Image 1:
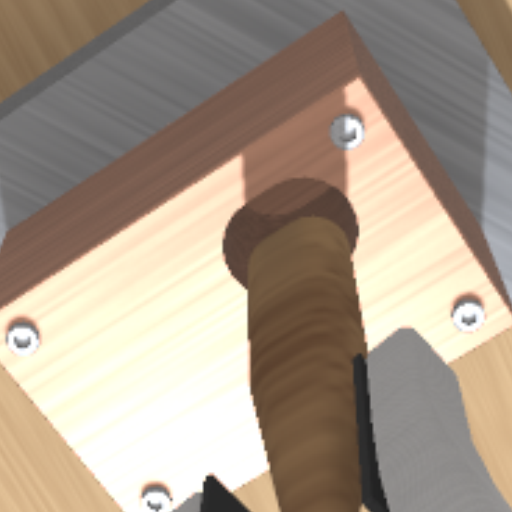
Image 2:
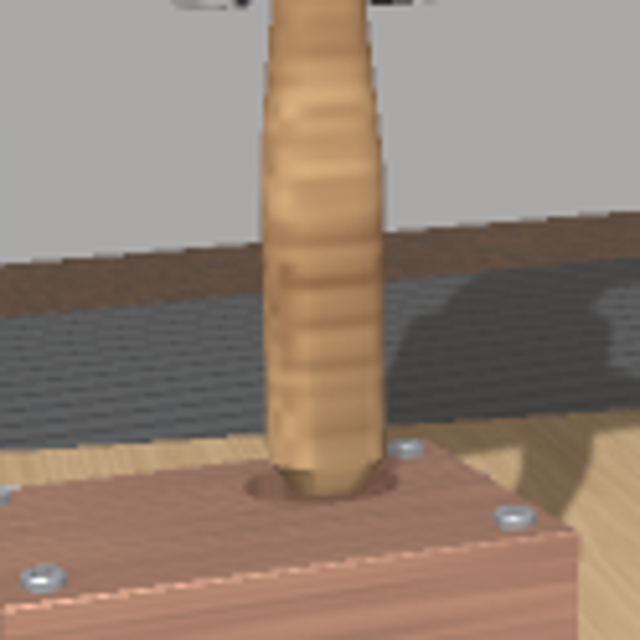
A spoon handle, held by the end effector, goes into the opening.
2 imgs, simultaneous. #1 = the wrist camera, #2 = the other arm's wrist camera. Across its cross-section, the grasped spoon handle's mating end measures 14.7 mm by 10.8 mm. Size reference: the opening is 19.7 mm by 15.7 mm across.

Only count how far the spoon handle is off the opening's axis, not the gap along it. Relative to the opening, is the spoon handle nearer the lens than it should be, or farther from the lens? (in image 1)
Farther
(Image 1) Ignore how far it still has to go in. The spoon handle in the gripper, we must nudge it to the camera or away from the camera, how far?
To the camera, 1.7 mm.
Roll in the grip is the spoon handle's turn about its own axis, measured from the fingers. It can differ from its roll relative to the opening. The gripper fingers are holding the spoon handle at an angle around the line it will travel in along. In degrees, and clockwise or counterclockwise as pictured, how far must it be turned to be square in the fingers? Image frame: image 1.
8 degrees, counterclockwise
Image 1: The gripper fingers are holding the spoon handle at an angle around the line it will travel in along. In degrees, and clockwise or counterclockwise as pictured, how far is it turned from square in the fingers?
8 degrees, clockwise
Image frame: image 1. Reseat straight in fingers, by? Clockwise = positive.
-8°
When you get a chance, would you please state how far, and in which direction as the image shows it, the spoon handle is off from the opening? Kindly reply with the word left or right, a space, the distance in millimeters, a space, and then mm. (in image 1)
right 0.9 mm
